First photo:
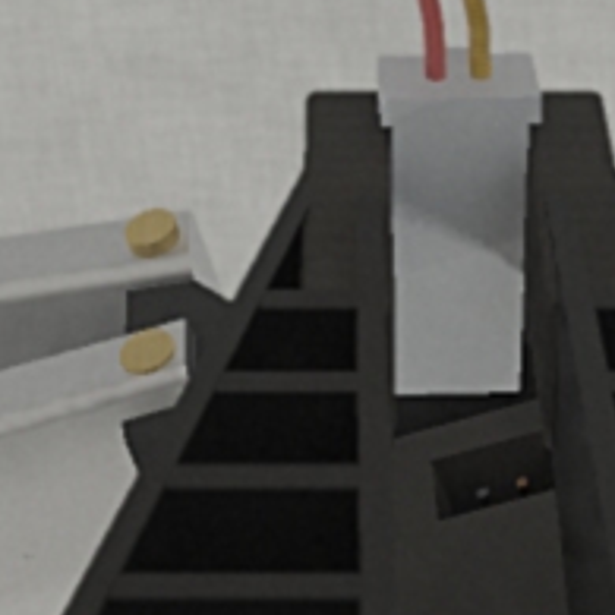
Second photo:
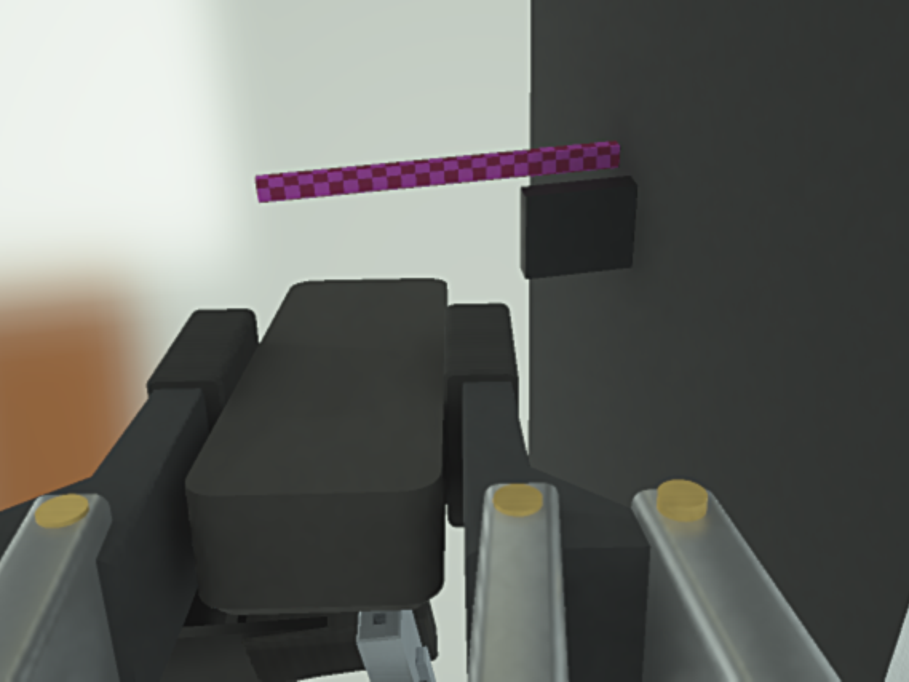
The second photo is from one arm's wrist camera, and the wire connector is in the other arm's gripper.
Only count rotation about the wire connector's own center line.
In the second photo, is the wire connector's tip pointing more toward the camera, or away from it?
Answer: Toward
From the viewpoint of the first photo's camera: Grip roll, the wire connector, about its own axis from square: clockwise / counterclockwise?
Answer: Counterclockwise
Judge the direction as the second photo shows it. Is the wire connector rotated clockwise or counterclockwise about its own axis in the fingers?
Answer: Clockwise
